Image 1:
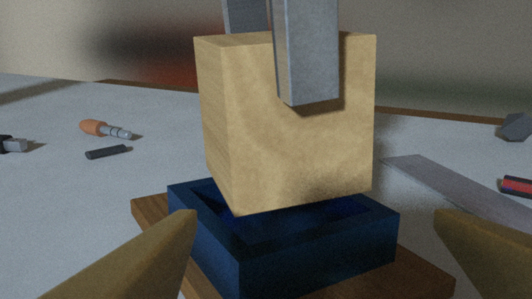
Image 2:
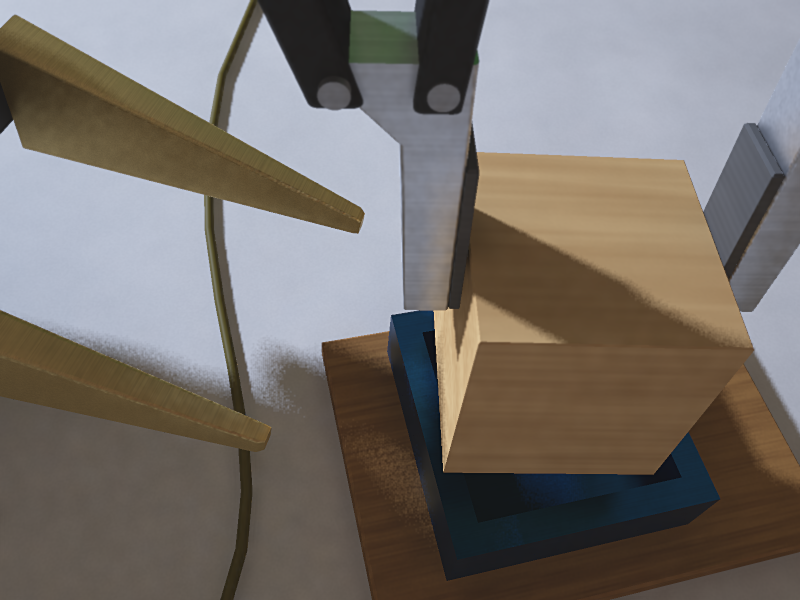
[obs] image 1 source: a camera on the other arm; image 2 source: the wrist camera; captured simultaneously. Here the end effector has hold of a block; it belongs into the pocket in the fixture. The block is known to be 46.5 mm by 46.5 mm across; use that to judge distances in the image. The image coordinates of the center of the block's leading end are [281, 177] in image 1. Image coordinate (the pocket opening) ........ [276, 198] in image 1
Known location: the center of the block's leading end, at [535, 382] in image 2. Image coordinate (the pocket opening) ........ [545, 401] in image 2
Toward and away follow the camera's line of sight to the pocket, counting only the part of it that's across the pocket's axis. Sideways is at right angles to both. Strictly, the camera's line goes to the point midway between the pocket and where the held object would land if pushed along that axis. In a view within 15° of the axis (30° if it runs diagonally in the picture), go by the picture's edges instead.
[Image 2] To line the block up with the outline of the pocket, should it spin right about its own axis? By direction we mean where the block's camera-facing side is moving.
Yes

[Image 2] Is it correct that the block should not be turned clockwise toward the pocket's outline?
Yes

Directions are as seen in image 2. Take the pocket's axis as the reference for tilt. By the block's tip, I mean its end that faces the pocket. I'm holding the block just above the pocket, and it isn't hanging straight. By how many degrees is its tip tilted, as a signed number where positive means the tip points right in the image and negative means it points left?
2°

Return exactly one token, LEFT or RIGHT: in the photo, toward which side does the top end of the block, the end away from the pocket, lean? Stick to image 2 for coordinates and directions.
LEFT

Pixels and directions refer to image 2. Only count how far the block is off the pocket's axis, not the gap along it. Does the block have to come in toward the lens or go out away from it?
out

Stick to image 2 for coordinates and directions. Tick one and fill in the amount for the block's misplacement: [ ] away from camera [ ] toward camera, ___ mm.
Toward camera, 3 mm

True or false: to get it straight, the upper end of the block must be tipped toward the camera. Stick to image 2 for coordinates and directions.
True

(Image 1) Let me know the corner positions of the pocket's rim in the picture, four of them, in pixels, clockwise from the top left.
[188, 188], [294, 167], [372, 210], [248, 246]

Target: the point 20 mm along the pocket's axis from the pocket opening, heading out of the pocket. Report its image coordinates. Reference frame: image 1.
[277, 148]

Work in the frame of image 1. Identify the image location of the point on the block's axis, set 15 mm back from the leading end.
[279, 138]

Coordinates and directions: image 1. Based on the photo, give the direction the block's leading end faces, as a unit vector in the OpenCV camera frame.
[0.05, 0.94, 0.33]

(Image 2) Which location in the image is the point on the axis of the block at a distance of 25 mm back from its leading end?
[560, 320]

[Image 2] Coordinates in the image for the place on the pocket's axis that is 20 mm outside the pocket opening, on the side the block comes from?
[566, 362]

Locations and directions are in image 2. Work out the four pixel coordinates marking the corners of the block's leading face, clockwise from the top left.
[432, 301], [612, 306], [652, 475], [443, 473]

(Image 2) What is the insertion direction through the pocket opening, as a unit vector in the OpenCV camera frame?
[-0.07, 0.55, 0.83]

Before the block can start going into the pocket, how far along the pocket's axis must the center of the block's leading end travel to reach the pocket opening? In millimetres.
10 mm

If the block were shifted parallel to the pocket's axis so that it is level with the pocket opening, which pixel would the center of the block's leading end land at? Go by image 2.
[525, 401]

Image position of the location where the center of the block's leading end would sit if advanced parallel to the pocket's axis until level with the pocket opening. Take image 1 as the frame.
[280, 204]

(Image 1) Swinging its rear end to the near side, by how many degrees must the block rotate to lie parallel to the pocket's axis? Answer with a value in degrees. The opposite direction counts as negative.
-1

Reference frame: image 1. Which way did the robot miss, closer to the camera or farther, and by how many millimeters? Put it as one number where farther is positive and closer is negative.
-5 mm

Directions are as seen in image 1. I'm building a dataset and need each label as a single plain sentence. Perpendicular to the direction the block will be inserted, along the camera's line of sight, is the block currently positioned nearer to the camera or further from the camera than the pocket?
It is positioned nearer to the camera.
